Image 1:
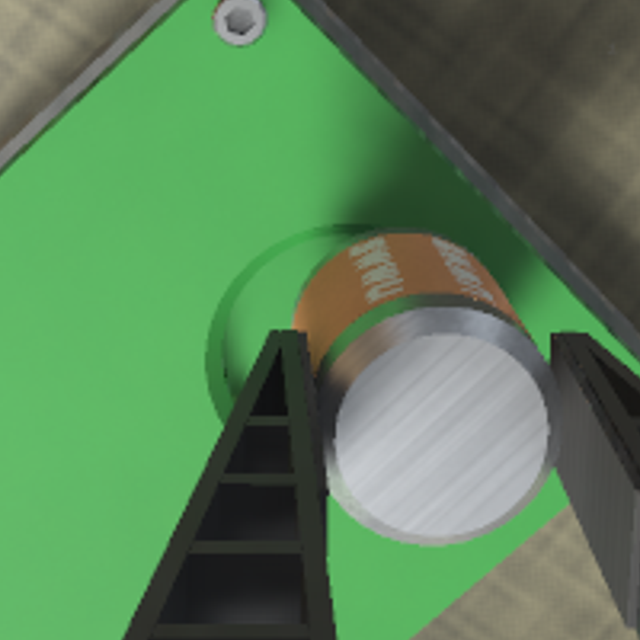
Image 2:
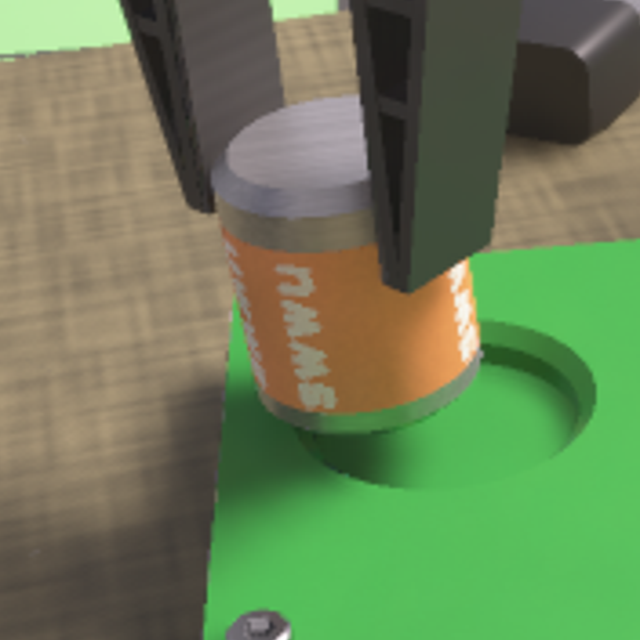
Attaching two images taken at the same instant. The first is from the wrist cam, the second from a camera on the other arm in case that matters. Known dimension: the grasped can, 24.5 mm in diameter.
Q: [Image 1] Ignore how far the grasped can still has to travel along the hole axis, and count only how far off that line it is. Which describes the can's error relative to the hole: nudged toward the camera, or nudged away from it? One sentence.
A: It's nudged toward the camera.
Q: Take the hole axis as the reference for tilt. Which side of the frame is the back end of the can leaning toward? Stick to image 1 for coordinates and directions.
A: Right
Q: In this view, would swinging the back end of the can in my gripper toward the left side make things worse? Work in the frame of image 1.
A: No
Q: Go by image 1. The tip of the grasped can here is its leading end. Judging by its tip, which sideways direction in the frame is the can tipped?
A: Left
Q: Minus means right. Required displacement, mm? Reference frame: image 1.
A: 6.2 mm
